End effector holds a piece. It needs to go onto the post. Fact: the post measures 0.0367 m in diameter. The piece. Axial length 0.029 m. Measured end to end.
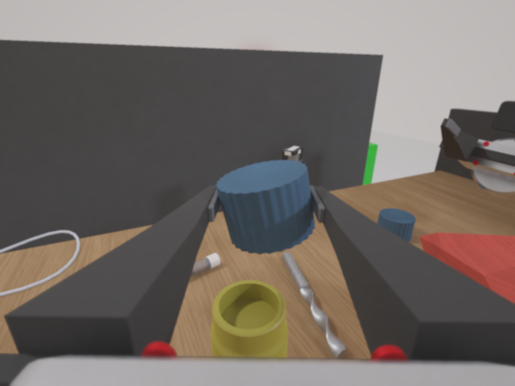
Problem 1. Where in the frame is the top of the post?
(249, 304)
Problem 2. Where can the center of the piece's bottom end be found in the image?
(272, 228)
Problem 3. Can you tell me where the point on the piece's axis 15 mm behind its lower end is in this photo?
(266, 201)
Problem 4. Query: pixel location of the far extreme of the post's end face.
(250, 280)
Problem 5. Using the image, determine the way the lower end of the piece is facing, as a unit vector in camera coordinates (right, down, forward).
[0.20, 0.91, 0.36]
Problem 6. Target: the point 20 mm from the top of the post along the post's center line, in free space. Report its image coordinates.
(248, 271)
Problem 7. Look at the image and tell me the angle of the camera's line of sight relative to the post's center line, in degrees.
45
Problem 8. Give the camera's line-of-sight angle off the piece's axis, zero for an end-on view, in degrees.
61
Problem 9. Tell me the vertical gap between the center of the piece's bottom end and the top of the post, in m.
0.0345
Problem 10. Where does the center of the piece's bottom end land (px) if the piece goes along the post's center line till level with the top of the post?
(270, 283)
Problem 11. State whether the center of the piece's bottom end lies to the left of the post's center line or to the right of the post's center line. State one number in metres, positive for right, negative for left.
0.0113
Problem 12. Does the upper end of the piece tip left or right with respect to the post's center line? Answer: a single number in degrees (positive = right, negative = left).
-12
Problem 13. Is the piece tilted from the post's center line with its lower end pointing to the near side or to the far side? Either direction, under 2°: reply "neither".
neither
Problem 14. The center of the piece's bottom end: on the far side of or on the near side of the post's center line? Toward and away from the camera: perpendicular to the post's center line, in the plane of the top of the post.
far side
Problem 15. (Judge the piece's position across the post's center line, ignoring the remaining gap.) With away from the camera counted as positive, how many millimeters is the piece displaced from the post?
15.0 mm
